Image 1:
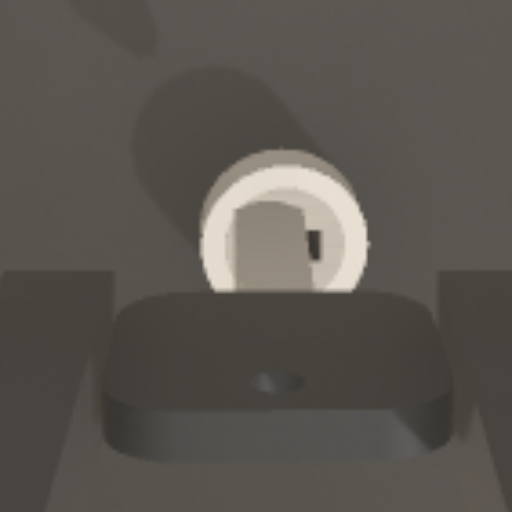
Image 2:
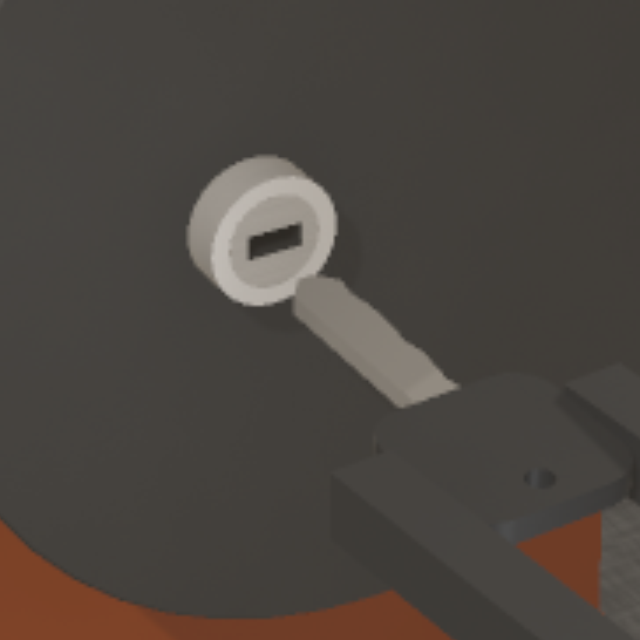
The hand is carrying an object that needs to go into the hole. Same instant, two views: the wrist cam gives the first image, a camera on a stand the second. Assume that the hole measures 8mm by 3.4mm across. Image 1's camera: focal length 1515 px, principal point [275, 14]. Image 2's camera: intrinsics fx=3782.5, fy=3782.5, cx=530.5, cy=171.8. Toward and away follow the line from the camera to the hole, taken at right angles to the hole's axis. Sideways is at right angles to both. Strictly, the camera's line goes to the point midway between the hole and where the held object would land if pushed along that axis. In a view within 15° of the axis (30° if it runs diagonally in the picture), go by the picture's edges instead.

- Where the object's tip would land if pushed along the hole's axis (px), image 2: [289, 272]

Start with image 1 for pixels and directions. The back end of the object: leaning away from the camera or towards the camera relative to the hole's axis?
Towards
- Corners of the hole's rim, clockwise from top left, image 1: [248, 232], [321, 230], [321, 260], [248, 262]
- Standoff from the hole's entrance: 4.1 mm
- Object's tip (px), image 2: [305, 285]
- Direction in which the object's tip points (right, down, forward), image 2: [-0.58, -0.45, 0.68]
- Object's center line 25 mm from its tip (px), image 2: [413, 380]

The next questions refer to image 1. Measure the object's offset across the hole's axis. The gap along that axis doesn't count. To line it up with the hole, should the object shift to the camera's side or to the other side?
the other side

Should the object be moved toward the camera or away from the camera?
away from the camera
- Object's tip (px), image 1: [268, 213]
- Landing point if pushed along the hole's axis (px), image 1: [265, 201]

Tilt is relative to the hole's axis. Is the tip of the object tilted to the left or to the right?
The tip is tilted to the right.

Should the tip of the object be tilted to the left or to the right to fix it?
The tip should be tilted to the left.
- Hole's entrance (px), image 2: [274, 241]
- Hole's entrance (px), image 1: [285, 246]

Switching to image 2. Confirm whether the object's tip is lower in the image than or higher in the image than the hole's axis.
Lower

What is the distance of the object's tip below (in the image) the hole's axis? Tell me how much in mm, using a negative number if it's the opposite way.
+1.7
